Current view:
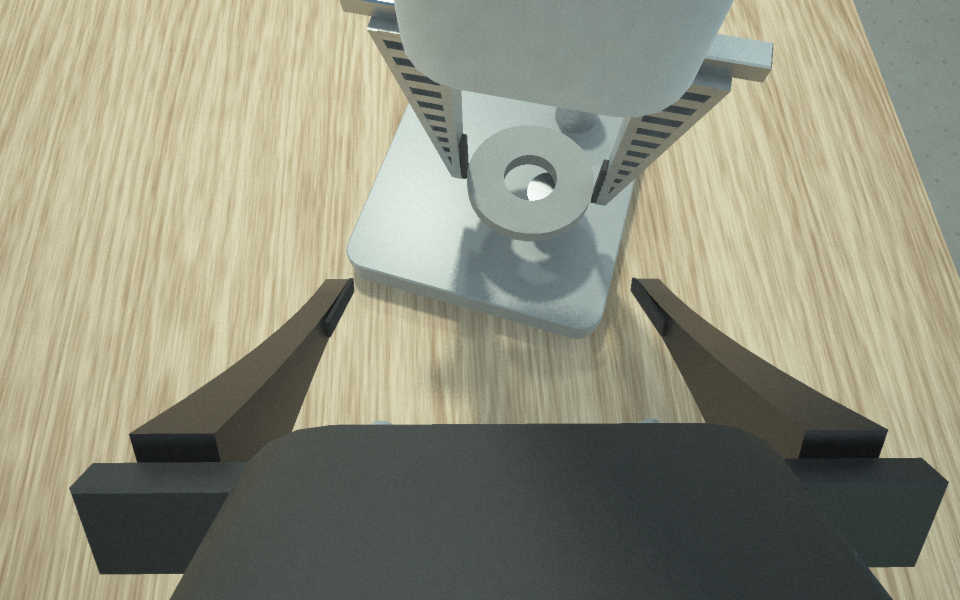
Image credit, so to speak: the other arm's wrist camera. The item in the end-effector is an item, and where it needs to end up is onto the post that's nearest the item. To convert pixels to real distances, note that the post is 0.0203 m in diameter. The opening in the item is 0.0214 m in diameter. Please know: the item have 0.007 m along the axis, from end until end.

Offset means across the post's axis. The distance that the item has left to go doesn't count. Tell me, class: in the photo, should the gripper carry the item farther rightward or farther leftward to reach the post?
It should carry it farther rightward.
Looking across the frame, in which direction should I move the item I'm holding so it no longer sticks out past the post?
To the right.
